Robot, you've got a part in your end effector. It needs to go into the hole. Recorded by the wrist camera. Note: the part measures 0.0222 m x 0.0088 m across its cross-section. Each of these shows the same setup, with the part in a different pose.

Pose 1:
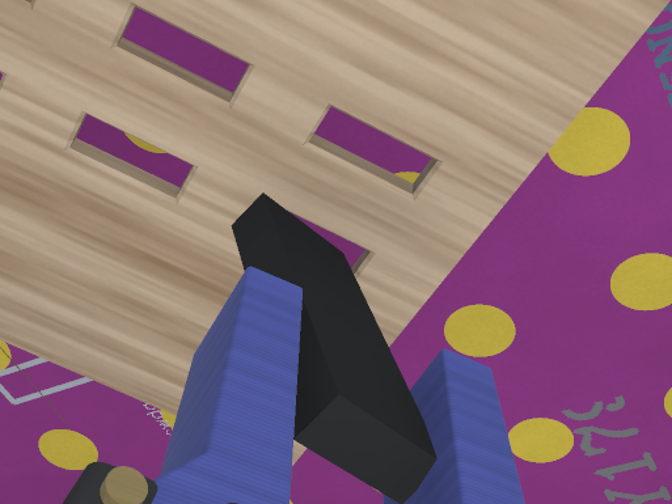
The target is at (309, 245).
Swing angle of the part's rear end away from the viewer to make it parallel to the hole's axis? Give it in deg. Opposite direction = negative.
11
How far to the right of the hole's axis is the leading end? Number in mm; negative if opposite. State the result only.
-4.3
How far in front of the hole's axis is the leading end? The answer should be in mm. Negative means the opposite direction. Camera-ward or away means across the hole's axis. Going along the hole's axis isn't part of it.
3.0
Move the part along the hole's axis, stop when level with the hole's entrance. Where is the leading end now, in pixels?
(291, 229)

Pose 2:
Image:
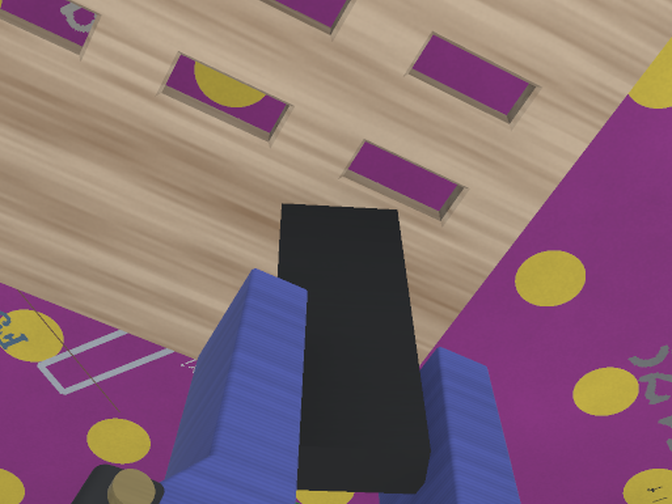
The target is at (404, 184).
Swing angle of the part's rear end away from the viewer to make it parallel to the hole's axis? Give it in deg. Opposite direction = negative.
-1
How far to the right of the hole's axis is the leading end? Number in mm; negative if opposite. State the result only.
-13.2
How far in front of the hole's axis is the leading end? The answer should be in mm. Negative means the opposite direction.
-4.3
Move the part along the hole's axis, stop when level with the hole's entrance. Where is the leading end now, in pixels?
(338, 205)

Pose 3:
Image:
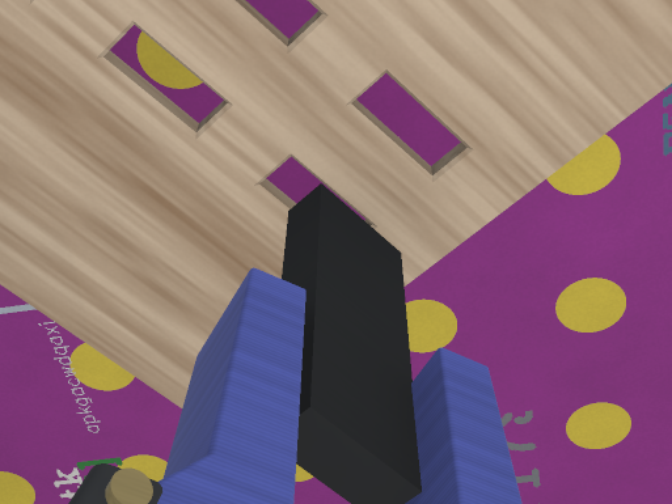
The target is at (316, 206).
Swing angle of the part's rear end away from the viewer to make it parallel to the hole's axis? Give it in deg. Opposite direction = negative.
2
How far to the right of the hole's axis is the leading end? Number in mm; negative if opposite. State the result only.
5.9
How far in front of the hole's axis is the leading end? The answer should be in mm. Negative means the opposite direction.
-1.9
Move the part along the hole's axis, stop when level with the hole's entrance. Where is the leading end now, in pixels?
(345, 215)

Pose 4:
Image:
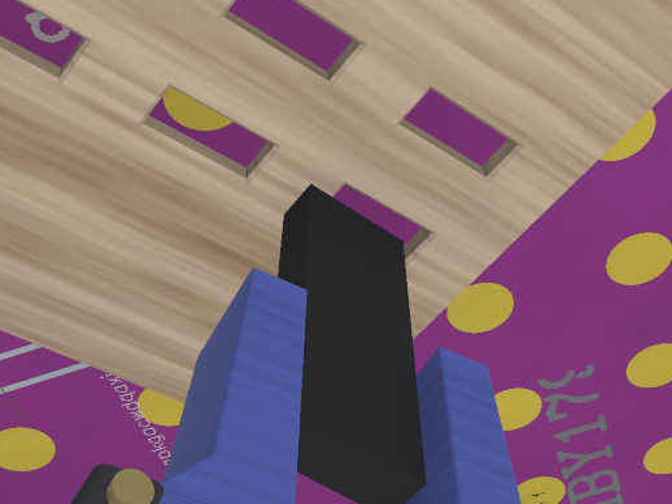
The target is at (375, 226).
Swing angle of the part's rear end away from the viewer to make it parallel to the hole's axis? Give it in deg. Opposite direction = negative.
5
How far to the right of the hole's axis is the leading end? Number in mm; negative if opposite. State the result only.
-6.0
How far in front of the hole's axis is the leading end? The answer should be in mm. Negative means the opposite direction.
2.9
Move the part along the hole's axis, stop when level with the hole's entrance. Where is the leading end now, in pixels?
(342, 222)

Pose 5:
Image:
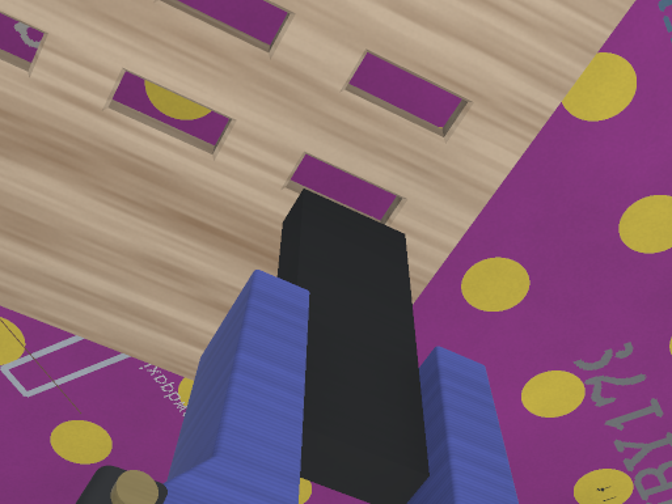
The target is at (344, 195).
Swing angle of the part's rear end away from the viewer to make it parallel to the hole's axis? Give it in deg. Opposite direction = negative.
0
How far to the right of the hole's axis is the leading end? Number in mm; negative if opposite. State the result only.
0.0
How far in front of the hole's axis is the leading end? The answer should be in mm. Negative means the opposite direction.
0.0
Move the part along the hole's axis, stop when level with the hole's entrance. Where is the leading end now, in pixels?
(344, 195)

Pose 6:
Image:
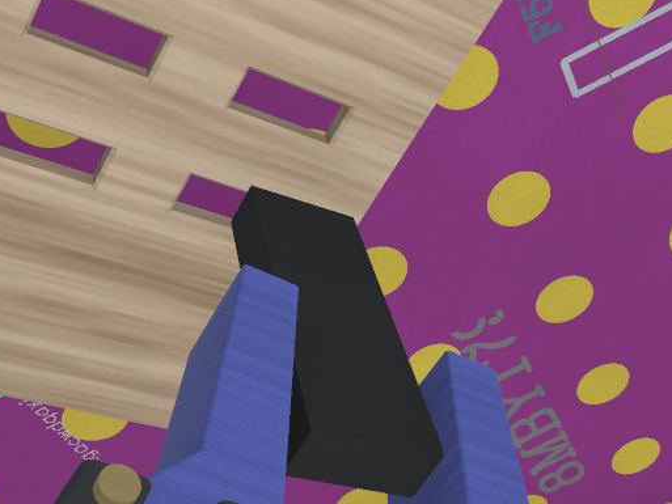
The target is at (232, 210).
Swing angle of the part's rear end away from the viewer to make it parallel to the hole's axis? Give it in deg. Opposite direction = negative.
0
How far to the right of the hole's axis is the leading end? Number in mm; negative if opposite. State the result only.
11.1
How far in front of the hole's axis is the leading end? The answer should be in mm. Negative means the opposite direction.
3.2
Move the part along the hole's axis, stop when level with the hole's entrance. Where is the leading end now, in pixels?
(282, 184)

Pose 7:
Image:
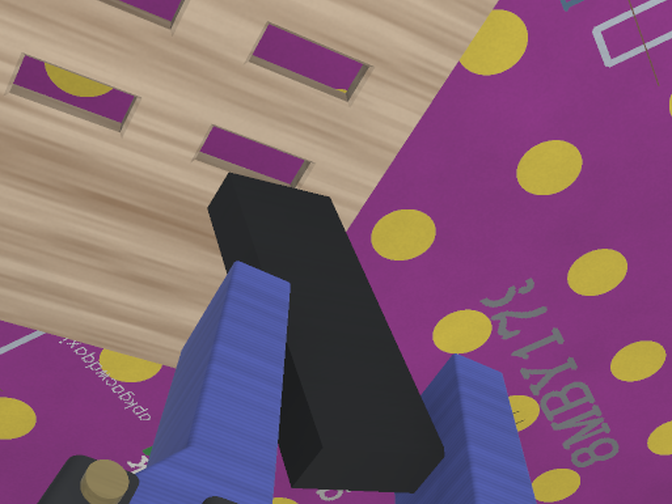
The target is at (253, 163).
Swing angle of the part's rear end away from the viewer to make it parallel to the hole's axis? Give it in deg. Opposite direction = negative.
-6
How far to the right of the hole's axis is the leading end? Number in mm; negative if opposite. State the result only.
2.6
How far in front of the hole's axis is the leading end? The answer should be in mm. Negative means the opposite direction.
5.1
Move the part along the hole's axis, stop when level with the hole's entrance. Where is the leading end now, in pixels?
(264, 141)

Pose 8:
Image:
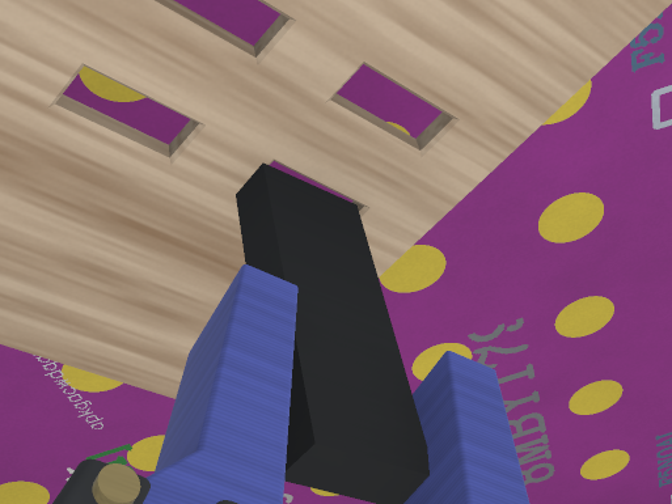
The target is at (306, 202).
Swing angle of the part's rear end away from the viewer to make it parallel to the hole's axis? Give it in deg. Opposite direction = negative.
0
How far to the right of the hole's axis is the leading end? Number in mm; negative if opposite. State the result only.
-1.5
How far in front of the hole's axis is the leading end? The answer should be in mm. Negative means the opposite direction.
1.3
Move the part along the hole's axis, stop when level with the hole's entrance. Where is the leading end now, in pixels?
(297, 199)
